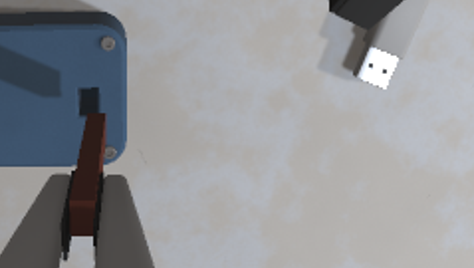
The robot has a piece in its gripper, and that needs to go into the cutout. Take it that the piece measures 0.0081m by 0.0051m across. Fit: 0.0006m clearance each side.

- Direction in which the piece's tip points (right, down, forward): [-0.02, -0.40, 0.91]

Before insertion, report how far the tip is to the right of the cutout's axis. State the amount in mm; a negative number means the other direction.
3.4

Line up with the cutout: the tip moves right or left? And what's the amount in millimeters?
3.4 mm left
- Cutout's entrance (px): [88, 102]
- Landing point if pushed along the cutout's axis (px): [99, 102]
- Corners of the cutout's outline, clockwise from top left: [77, 88], [98, 88], [98, 116], [78, 116]
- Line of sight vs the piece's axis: 19°

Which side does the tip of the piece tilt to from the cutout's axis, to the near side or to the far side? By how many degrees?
2° to the far side
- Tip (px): [96, 126]

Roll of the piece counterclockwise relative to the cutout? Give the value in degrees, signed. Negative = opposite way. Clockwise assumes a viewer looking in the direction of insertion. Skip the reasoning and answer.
0

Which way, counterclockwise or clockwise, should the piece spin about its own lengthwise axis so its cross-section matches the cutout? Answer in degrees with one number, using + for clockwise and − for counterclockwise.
0
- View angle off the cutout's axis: 19°
